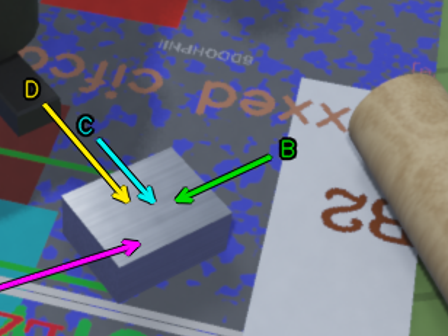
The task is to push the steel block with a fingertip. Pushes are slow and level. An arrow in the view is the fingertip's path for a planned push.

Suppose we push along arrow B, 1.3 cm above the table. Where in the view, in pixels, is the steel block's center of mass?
(145, 223)

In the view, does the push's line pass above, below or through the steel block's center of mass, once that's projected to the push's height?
Through it

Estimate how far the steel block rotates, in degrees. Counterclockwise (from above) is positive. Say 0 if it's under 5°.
0
